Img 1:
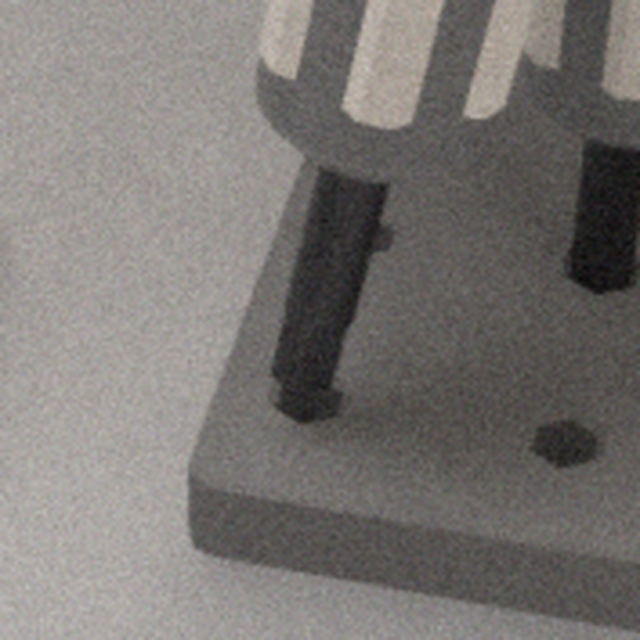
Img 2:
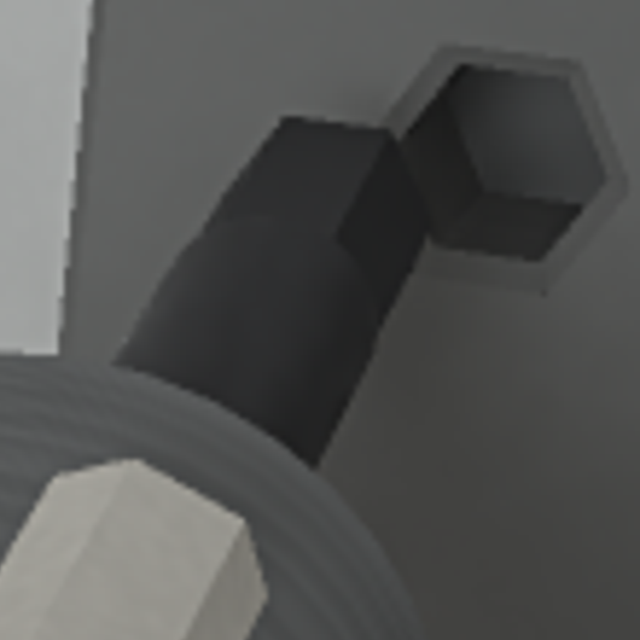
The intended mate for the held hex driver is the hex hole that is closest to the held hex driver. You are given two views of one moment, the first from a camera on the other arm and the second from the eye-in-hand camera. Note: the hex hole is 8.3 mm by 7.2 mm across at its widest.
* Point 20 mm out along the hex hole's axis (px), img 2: (362, 315)
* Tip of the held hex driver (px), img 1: (302, 375)
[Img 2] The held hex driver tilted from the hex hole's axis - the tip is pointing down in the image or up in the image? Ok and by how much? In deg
9 degrees up
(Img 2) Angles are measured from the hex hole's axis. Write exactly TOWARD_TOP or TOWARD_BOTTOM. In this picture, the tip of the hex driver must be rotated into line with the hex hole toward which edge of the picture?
TOWARD_BOTTOM
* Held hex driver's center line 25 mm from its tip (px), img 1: (346, 203)
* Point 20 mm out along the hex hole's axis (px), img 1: (313, 261)
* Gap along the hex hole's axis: 7.0 mm
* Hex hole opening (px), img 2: (494, 170)
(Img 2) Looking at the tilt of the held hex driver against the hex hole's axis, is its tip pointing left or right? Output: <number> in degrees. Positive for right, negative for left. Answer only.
-2
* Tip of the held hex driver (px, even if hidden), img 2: (331, 202)
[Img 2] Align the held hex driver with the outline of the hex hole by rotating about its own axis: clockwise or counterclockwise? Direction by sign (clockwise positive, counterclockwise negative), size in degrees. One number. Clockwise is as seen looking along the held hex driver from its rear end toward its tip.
-1
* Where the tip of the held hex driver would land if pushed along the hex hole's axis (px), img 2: (378, 156)
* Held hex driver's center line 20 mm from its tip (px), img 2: (197, 446)
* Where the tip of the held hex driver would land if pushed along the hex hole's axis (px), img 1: (301, 420)
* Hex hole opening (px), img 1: (309, 394)
